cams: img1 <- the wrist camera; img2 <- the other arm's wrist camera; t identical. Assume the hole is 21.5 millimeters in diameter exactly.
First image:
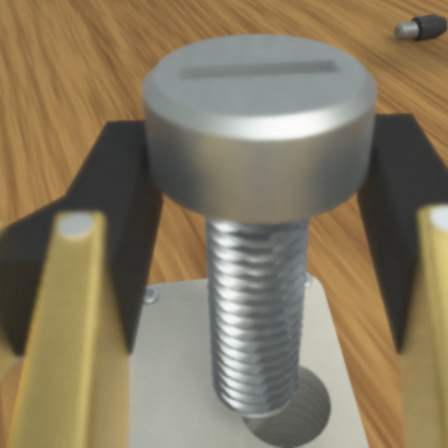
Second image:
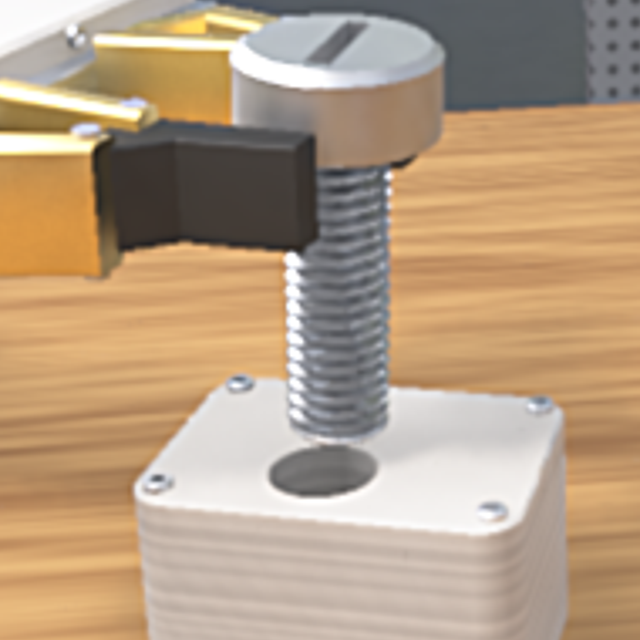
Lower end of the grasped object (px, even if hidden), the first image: x=255, y=382
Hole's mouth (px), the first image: x=284, y=402
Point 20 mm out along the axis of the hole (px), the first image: x=285, y=349
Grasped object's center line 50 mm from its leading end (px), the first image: x=257, y=206
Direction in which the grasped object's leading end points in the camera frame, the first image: [0.02, 0.86, 0.50]
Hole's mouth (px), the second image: x=323, y=471
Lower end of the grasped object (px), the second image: x=338, y=422
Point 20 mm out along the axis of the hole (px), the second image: x=317, y=376
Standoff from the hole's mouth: 7 mm
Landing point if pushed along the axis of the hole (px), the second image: x=340, y=455
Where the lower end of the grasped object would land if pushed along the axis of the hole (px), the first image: x=255, y=399
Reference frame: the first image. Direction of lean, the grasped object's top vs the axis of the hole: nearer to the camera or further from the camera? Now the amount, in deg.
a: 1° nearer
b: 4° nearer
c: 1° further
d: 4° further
d
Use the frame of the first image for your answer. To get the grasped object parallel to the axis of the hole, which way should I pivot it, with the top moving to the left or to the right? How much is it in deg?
Left, 2°
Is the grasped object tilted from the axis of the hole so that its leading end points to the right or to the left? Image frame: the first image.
Left
